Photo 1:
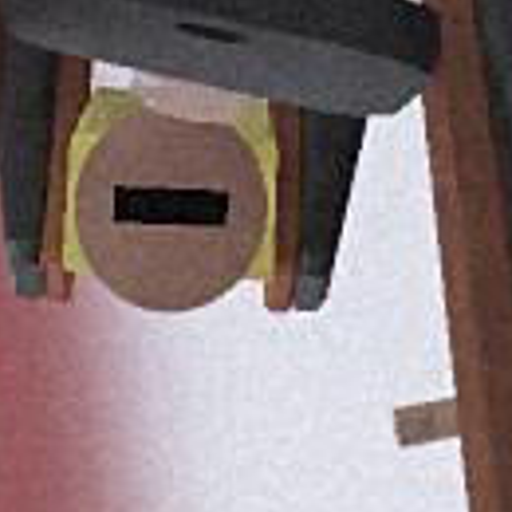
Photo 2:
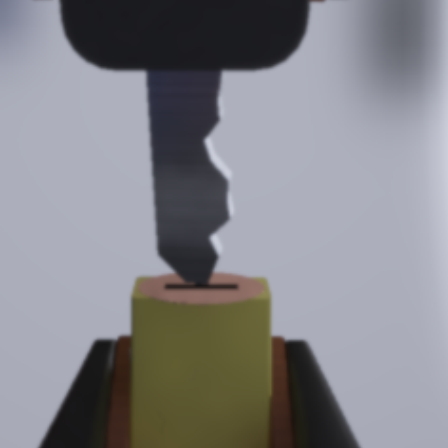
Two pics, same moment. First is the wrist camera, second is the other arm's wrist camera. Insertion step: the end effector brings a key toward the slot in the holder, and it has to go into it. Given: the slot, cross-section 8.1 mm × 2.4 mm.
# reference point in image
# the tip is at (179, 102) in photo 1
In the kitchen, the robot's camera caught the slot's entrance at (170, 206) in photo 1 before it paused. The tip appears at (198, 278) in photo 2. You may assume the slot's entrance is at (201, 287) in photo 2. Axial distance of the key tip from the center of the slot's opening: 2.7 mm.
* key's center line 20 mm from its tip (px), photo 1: (196, 60)
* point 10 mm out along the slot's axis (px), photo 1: (167, 234)
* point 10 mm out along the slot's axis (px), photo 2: (202, 195)
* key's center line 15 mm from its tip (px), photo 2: (191, 138)
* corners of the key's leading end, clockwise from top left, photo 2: (189, 273), (211, 273), (208, 283), (185, 283)
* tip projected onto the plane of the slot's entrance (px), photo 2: (198, 305)
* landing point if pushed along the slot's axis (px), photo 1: (180, 97)

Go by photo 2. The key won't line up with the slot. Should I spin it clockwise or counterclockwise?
Spin it 9° counterclockwise.

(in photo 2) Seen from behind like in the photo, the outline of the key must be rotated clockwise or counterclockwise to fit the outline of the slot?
counterclockwise

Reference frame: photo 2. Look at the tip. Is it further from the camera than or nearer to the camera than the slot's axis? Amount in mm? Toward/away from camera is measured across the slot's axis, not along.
nearer, 7.3 mm

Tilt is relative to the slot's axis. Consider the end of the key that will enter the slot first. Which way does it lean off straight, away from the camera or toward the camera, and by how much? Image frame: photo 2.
Away from the camera, 14°

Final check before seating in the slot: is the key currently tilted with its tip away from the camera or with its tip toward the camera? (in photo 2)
It is tilted with its tip 14° away from the camera.

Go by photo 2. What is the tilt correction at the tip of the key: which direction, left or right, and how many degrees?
Left, 3°

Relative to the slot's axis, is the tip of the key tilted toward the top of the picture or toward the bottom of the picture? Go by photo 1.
down

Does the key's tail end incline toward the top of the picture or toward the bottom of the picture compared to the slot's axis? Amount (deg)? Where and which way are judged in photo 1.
up, 14°
